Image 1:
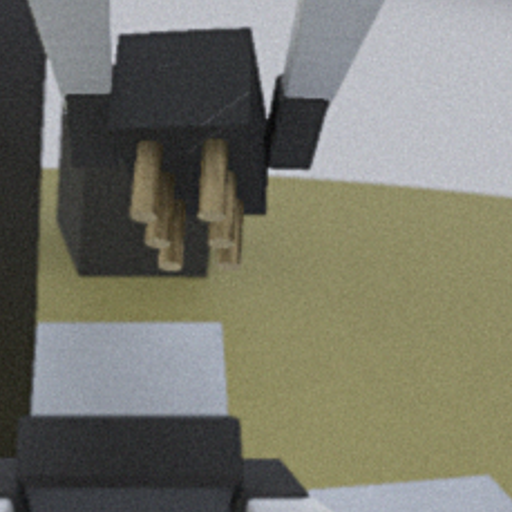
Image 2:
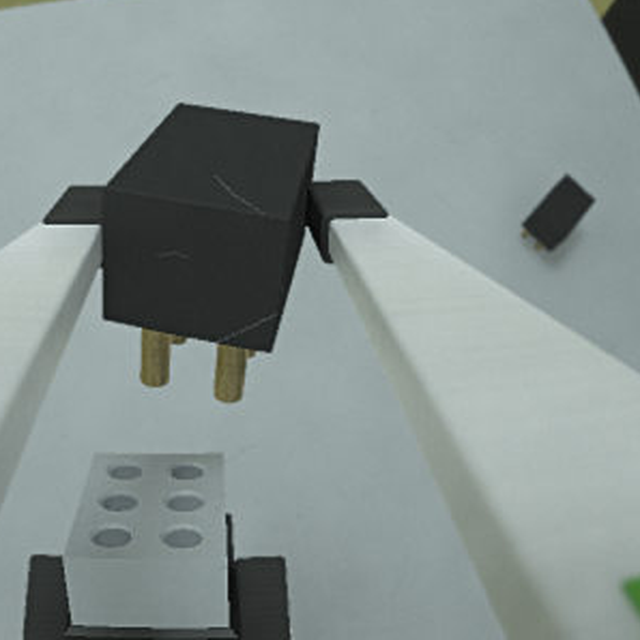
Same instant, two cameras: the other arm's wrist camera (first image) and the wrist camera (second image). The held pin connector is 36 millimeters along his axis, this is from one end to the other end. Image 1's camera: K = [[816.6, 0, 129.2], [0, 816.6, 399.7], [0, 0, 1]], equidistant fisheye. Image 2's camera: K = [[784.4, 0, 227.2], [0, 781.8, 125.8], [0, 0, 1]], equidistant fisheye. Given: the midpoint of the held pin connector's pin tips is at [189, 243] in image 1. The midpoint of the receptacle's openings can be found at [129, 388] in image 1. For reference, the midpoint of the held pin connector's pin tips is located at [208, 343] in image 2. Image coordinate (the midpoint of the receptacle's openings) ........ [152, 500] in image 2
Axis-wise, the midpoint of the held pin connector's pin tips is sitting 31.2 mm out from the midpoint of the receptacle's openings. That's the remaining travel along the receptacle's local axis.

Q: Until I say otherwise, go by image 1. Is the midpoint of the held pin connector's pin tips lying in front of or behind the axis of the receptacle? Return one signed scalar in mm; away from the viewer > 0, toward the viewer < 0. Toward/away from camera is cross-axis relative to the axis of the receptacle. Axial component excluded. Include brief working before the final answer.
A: Image 1: leading end at [189, 243], receptacle at [129, 388]
Image 2: leading end at [208, 343], receptacle at [152, 500]
Let g be the gap along the axis, d the offset away from image 1's camera, and s the offset to the right in image 1
s ≈ 11.1 mm
In image 1 it looks 27.0 mm out along the axis: 0.87 g - 0.49 d + 0.02 s = 27.0
In image 2 it looks 26.4 mm out along the axis: 0.86 g + 0.51 d - 0.08 s = 26.4
Solving: g = 31.2 mm, d = 0.8 mm
Answer: 0.8

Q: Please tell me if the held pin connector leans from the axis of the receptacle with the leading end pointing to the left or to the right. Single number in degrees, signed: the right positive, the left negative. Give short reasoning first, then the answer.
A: Leading end at [189, 243]
30 mm back along its center line: [198, 107]
If it were straight, that would be at [182, 134]
The difference has a component of 15.2 px to the right
At about 4.88 px/mm, that's 15.2 / 4.88 = 3.1 mm
Its tail end leans asin(3.1 / 30) = 6° that way, so its leading end points to the left
Answer: -6

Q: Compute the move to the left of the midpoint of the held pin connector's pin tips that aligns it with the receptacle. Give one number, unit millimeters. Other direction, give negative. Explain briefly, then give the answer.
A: Leading end at [189, 243], receptacle at [129, 388]
Gap along the axis ≈ 31.2 mm
Pushed straight in, it lands at [196, 389]
Its miss has a component of 66.9 px to the right
Scale that way ≈ 6.05 px/mm
Offset = 66.9 / 6.05 = 11.1 mm
Answer: 11.1

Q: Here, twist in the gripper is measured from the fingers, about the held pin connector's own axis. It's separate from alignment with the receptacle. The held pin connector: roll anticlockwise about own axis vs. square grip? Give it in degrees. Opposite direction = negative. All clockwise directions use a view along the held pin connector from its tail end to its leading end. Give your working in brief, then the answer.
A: Across its leading end, its midline runs from [149, 243] to [229, 243]
Square in the fingers, that would run from [148, 239] to [229, 247]
So it's rolled about 14° clockwise
Answer: -14

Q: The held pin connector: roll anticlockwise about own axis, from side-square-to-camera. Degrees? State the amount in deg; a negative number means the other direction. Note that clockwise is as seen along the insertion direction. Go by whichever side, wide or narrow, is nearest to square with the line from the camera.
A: -11

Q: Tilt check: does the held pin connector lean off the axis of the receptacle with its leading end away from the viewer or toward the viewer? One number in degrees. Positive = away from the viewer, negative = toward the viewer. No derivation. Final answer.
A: 17

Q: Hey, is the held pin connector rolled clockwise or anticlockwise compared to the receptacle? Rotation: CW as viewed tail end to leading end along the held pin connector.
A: Clockwise
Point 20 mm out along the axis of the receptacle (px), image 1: [129, 290]
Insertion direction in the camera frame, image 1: [0.00, 0.88, -0.48]
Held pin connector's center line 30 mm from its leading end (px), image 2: [221, 186]
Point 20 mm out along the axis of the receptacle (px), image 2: [146, 404]
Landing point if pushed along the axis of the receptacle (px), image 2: [212, 499]

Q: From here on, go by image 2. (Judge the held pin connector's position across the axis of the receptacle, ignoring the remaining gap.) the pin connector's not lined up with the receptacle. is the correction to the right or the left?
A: to the left

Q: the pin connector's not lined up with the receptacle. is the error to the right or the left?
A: to the right
